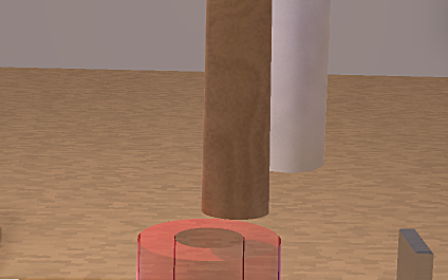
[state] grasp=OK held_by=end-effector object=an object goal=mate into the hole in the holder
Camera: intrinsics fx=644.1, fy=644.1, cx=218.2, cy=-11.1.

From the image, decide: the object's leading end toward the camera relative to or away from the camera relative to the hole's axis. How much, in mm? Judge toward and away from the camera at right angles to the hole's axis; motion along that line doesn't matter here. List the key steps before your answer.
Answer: Tip at (235, 210), hole at (209, 237)
Gap along the axis ≈ 4.8 mm
Pushed straight in, it lands at (234, 244)
Its miss has a component of 6.4 px toward the camera
Scale that way ≈ 2.03 px/mm
Offset = 6.4 / 2.03 = 3.2 mm
=> toward, 3.2 mm
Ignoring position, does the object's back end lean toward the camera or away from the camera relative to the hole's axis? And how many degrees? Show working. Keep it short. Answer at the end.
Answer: If it were straight, the object would be seen about 76° from end-on
It's seen about 76° from end-on
Its back end leans 76 - 76 = 0°
=> 0°
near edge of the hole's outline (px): (208, 248)
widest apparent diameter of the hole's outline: 70 px
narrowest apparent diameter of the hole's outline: 20 px
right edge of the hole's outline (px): (244, 238)
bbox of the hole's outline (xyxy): [174, 227, 244, 248]
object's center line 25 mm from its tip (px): (238, 38)
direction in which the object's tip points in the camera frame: [-0.02, 1.00, -0.09]
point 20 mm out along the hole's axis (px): (212, 102)
